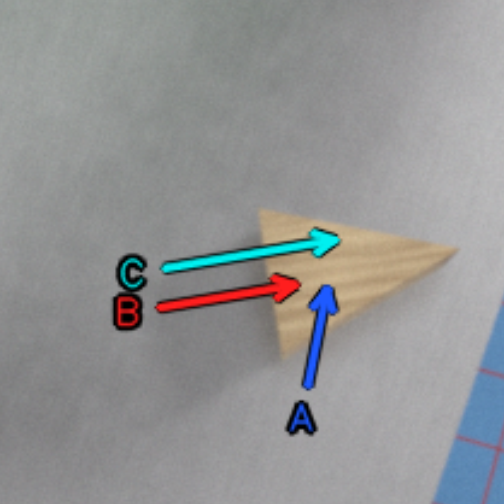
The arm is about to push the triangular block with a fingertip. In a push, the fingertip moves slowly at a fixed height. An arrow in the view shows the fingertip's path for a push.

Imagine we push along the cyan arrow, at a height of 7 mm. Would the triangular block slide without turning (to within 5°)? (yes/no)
no

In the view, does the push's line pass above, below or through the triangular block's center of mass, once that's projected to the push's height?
Above it

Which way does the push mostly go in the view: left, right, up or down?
right

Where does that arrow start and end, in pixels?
From (165, 268) to (334, 240)
